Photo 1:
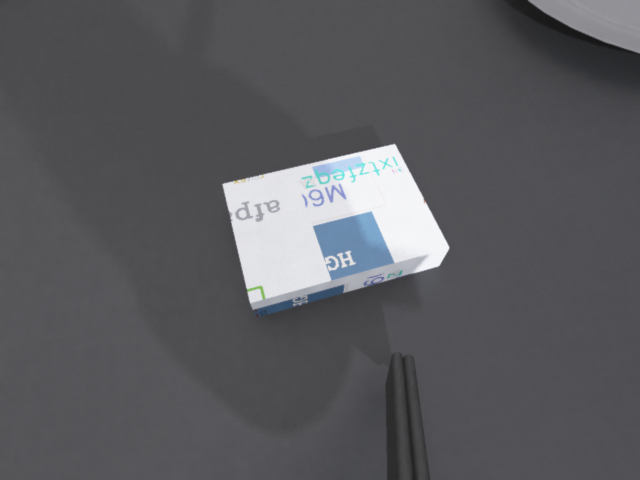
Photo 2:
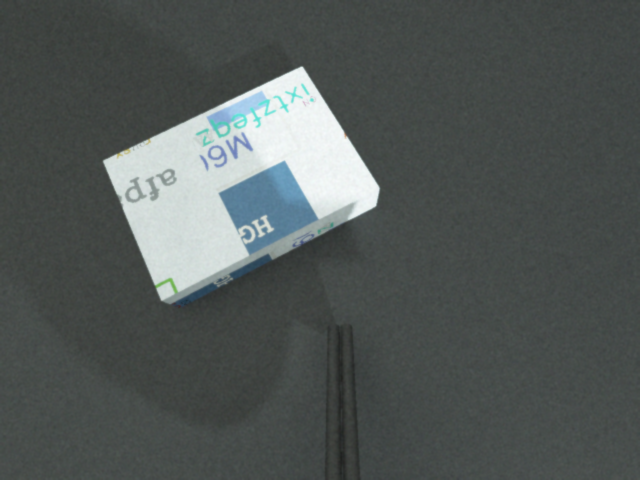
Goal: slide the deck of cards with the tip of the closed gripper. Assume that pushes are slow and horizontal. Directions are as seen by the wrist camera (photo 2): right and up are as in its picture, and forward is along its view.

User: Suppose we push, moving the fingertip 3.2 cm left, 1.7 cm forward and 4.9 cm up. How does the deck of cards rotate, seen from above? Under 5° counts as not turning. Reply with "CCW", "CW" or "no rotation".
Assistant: no rotation

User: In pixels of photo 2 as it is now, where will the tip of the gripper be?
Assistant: (251, 196)

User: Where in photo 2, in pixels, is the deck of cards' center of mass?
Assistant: (242, 183)

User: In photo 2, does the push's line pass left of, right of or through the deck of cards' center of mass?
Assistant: Through it
